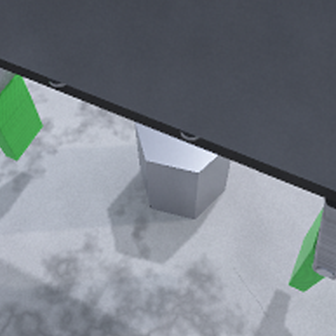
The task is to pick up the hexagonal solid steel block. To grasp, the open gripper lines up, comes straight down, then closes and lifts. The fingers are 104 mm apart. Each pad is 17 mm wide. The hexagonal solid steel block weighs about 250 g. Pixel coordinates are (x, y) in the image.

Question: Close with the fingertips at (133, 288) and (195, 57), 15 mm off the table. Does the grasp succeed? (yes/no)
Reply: yes
